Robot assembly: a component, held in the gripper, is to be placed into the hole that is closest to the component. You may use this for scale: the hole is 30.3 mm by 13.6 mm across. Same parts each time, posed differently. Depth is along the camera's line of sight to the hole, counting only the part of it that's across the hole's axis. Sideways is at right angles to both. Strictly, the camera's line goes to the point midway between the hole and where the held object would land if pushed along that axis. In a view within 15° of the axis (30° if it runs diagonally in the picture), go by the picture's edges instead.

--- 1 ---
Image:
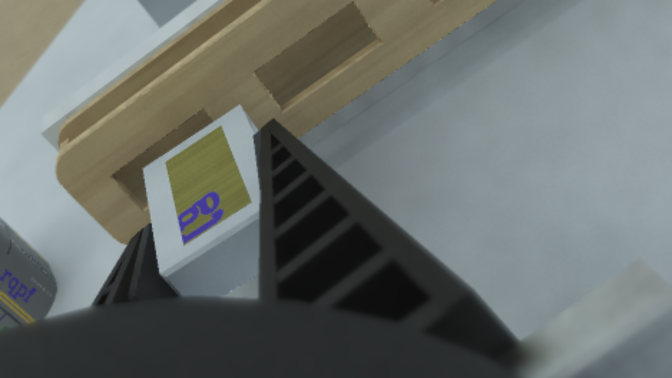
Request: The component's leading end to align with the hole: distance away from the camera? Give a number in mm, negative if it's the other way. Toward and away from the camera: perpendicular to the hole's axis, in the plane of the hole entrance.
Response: 3
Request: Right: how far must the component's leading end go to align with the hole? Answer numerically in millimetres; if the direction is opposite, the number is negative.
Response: -9
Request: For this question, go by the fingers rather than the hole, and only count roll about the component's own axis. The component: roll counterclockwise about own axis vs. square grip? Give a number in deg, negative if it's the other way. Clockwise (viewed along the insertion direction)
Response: -8.7
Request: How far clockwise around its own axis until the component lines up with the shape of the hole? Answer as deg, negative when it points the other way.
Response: -3.1
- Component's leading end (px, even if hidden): (204, 153)

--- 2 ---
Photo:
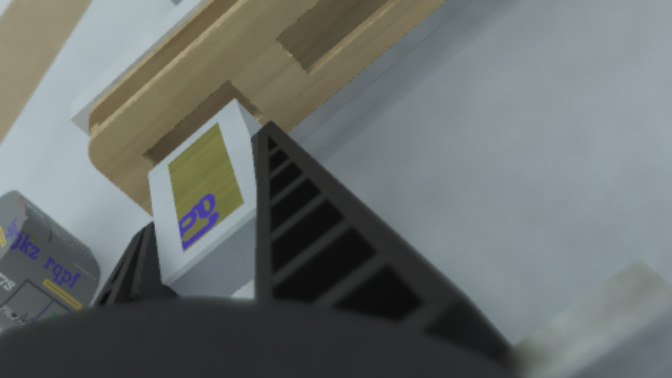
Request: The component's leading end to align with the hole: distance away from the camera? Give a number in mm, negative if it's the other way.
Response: 0
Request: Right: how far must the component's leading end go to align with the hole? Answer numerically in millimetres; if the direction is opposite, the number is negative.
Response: 0
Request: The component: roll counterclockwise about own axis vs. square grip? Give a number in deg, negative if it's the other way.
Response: 0.0
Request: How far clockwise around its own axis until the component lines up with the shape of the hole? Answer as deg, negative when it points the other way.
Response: 0.0
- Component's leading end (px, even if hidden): (207, 150)

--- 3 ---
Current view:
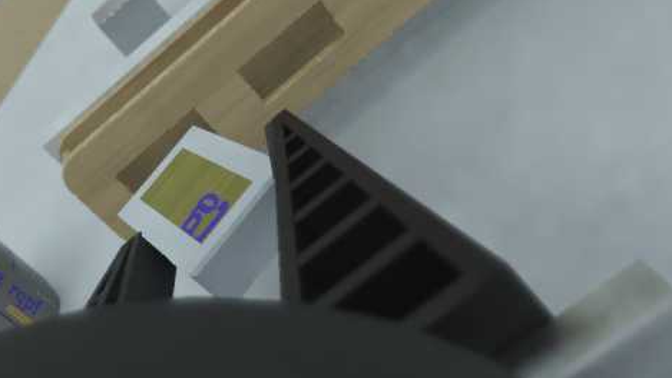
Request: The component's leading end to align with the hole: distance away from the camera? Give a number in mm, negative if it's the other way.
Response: 5
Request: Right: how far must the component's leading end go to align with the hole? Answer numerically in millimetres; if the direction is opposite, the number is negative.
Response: 2
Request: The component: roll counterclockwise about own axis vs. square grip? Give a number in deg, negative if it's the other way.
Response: -0.1
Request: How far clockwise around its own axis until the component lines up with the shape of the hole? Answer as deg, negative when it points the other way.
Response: 3.3
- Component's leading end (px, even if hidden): (171, 184)
